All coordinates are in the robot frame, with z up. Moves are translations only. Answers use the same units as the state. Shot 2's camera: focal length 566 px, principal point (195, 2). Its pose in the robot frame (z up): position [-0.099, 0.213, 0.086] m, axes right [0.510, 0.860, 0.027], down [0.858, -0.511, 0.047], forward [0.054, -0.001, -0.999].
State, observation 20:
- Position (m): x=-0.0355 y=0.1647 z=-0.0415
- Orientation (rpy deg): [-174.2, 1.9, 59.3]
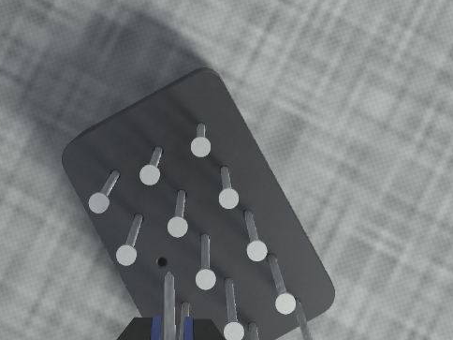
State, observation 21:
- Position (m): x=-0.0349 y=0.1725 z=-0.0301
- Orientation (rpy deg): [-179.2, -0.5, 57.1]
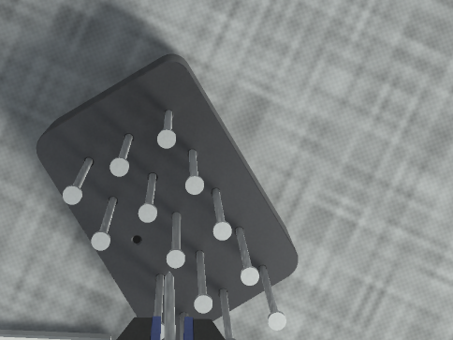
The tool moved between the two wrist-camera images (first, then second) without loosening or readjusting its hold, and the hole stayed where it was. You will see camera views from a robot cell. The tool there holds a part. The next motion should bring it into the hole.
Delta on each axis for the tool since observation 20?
x=0.0006 y=0.0078 z=0.0114

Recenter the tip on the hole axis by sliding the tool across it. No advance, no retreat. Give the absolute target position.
x=-0.0309 y=0.1562 z=-0.0301

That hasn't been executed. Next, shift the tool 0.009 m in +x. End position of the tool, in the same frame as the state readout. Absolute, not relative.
x=-0.0259 y=0.1725 z=-0.0301

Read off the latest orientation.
[-179.2, -0.5, 57.1]
